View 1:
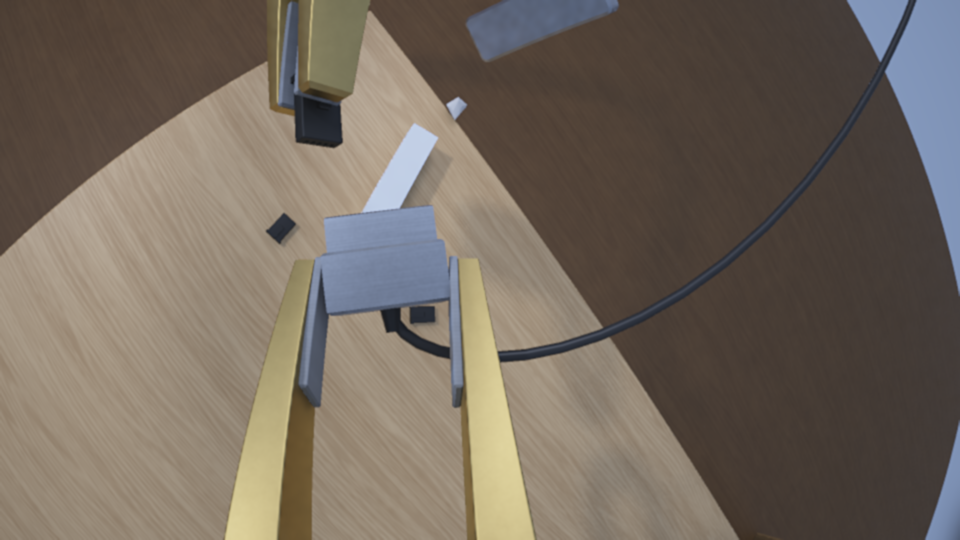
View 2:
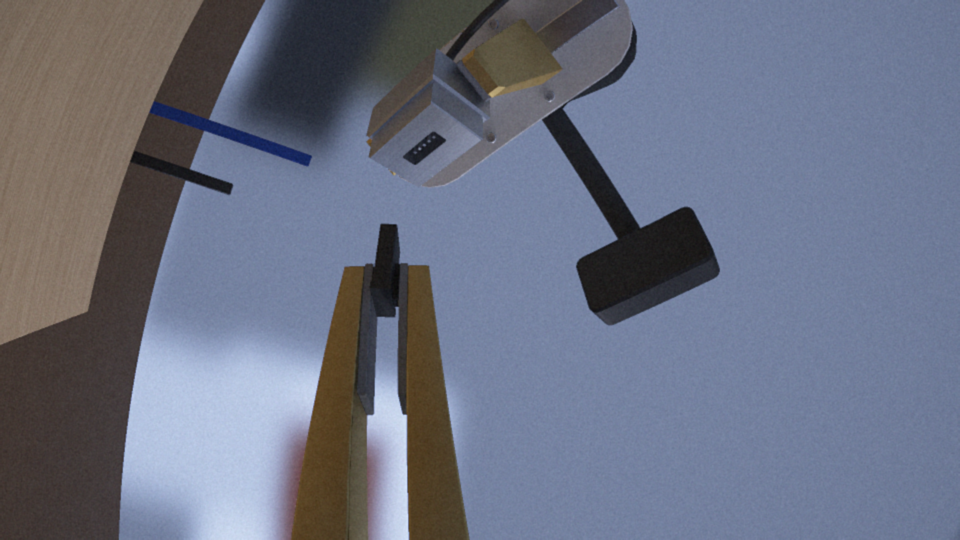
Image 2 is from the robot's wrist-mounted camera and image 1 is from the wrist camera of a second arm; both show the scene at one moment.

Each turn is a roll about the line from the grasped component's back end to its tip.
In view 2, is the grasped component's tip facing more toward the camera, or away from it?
Away

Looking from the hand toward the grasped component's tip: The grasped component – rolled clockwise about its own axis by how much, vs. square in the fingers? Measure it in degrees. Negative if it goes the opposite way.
0
